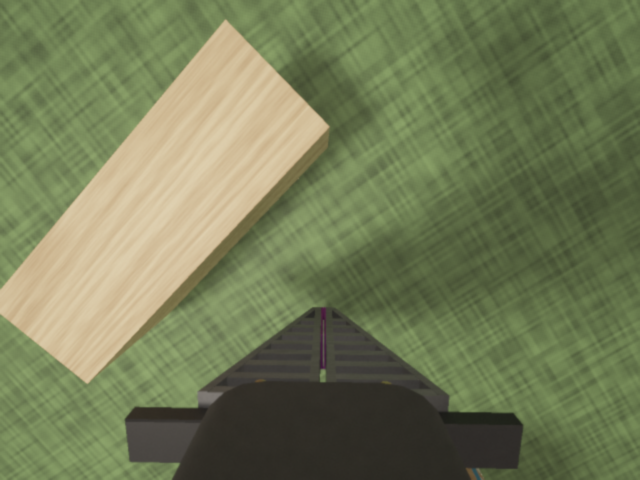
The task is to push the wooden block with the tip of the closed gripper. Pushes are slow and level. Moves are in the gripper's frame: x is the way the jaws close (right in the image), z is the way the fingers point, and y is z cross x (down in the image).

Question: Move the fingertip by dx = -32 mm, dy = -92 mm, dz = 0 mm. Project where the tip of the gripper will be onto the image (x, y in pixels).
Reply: (257, 141)

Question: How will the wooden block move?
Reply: It slides, and turns counterclockwise by about 35° (seen from above).
